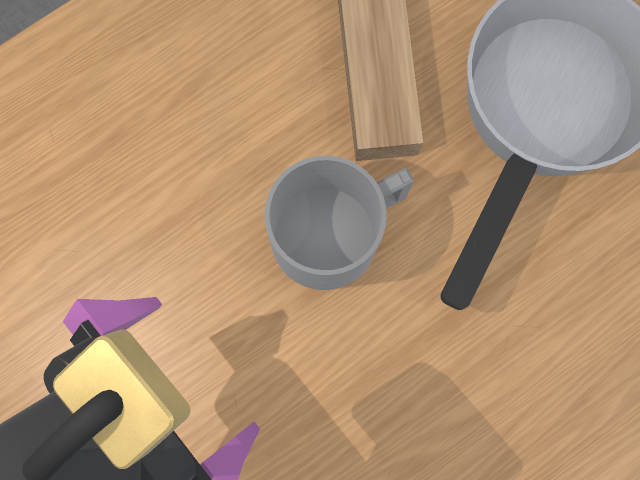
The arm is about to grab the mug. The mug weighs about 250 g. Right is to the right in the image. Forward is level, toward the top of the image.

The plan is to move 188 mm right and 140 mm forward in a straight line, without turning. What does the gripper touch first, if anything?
Nothing
